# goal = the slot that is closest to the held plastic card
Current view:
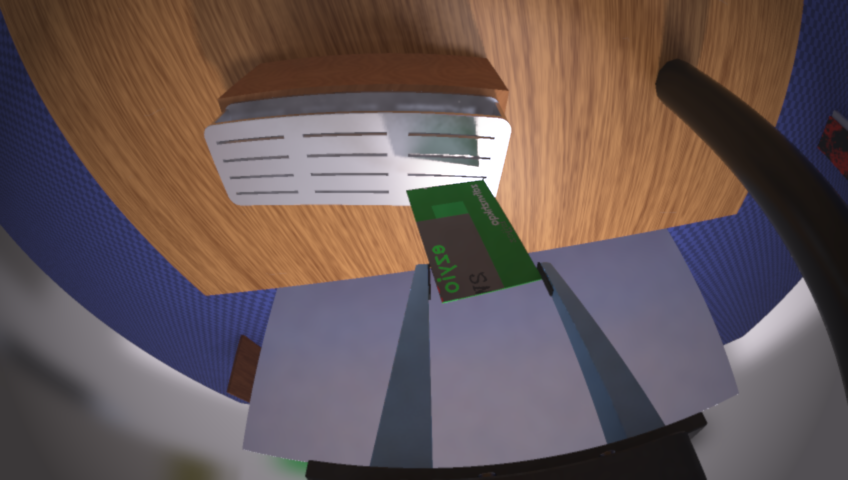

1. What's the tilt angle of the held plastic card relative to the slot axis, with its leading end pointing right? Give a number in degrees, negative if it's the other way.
-13
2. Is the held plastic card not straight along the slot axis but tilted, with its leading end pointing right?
No
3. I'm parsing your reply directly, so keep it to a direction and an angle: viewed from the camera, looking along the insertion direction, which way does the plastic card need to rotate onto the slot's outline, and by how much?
clockwise 2°
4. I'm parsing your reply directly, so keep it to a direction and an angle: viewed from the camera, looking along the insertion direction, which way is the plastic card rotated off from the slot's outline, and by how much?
counterclockwise 2°
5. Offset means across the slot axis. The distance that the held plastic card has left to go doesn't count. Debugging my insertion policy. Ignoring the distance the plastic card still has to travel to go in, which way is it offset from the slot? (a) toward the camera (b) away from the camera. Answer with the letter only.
a
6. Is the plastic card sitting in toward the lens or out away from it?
in
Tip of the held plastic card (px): [445, 184]
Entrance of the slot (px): [448, 175]
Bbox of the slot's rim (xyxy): [407, 172, 487, 178]
